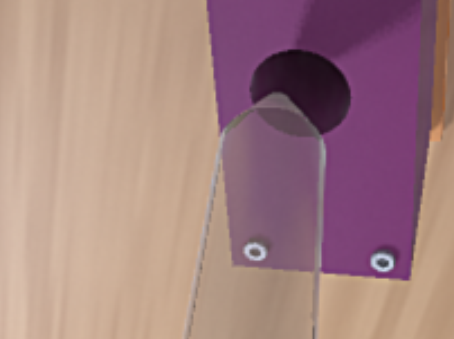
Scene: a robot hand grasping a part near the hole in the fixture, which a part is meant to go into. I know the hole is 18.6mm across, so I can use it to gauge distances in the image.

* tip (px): (277, 103)
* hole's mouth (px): (300, 94)
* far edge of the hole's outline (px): (287, 134)
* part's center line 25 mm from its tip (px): (268, 184)
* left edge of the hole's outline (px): (251, 78)
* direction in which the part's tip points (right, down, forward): [0.05, -0.63, 0.78]
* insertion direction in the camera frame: [0.17, -0.65, 0.74]
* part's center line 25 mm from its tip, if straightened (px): (249, 188)
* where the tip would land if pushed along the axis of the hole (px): (282, 88)
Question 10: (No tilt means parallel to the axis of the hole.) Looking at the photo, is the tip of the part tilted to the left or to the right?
To the left.
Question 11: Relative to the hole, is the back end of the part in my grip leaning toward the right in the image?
Yes
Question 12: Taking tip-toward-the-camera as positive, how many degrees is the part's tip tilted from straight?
-4 degrees
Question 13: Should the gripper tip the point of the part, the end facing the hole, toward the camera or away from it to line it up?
Toward the camera
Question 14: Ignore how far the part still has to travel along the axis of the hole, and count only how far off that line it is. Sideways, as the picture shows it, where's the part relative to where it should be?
Too far left
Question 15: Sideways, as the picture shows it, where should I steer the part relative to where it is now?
Further right
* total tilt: 8°
